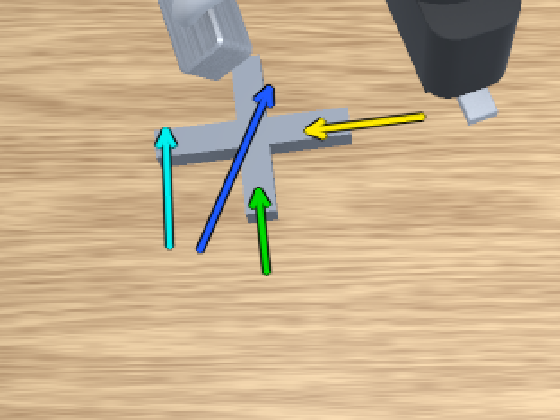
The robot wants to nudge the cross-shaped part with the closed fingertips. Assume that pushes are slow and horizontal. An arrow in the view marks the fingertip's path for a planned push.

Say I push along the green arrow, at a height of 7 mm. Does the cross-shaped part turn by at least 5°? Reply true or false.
false
